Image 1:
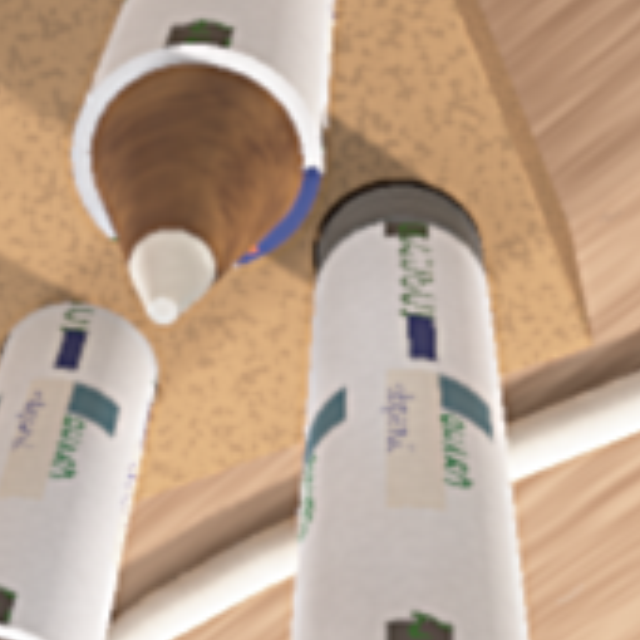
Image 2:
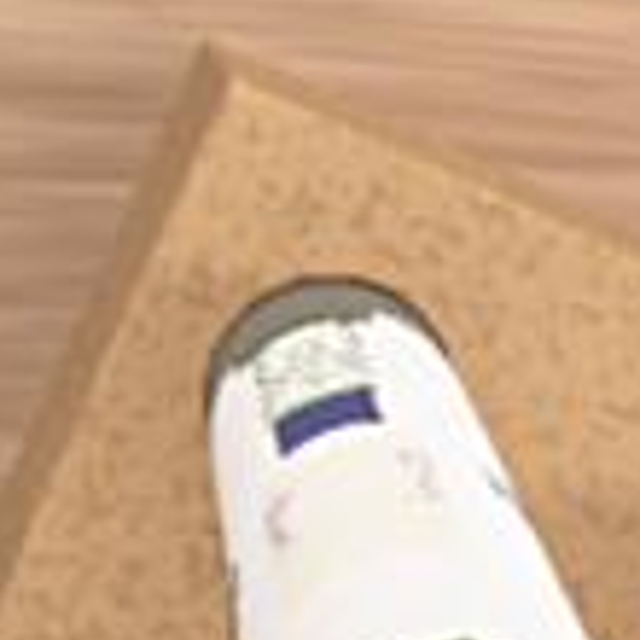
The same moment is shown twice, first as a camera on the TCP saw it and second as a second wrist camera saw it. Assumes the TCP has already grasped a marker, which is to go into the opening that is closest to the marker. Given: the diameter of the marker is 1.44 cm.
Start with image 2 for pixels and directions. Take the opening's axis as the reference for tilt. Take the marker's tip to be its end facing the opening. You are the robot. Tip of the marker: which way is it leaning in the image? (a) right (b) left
a

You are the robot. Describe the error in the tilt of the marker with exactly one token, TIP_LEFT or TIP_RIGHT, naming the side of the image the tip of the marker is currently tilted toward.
TIP_RIGHT
